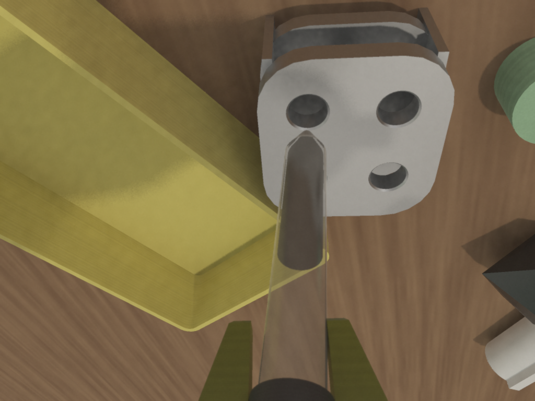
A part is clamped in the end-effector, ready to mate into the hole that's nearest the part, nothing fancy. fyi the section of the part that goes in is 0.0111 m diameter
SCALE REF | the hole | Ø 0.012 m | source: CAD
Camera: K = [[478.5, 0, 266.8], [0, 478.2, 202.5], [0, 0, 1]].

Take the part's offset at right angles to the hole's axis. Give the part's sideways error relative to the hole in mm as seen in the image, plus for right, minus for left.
-0.6 mm
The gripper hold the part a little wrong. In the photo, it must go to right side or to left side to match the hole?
Right side
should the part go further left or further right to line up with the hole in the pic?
further right
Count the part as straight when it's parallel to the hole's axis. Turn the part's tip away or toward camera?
toward
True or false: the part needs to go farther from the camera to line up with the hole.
True
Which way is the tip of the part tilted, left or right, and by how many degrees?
Right, 3 degrees
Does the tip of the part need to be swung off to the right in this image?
No.
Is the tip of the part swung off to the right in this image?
Yes.
